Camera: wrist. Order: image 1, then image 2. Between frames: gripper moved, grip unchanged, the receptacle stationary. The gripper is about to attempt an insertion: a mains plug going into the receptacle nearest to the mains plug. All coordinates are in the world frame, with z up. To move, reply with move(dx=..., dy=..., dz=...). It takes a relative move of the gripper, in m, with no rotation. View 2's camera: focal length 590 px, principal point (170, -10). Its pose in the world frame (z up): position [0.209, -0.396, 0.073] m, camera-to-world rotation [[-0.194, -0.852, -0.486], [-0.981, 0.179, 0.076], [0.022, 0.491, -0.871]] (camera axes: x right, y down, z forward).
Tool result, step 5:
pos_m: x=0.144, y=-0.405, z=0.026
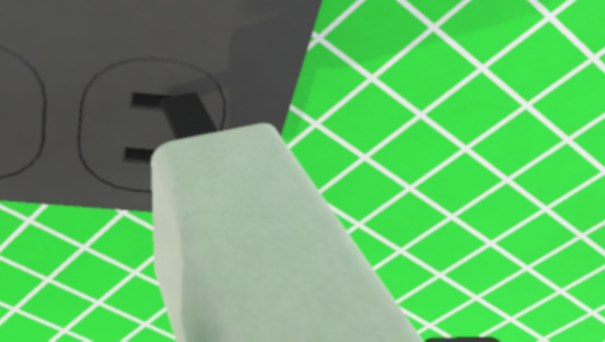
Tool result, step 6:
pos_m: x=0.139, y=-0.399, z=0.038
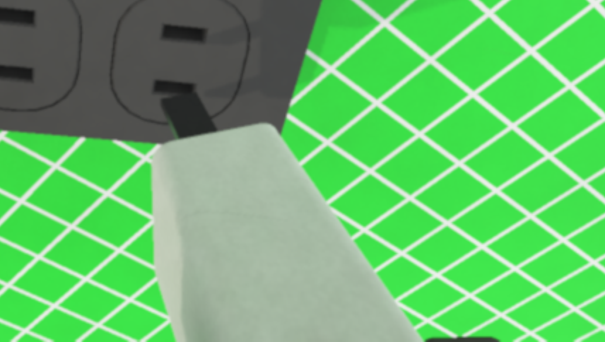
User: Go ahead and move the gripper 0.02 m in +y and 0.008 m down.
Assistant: move(dx=0.000, dy=0.020, dz=-0.008)
